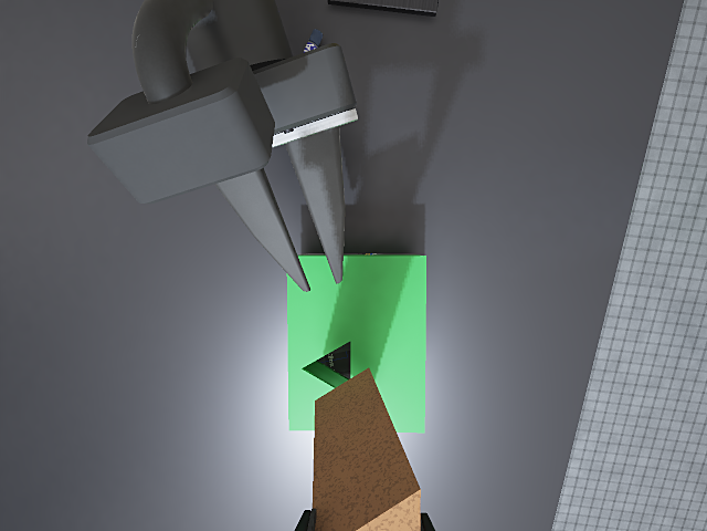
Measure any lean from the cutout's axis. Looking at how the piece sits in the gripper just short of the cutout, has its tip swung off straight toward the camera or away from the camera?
Its tip has swung 2° away from the camera.
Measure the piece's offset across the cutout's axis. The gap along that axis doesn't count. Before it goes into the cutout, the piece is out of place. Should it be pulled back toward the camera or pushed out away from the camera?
Pulled back
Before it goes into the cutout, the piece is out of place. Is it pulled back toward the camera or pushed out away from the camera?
Pushed out
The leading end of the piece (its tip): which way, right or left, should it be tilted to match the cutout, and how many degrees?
Right, 7°
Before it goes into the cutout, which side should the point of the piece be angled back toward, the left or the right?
It should be angled back toward the right.
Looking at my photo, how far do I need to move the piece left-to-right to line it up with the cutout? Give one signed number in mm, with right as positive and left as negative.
-15.4 mm
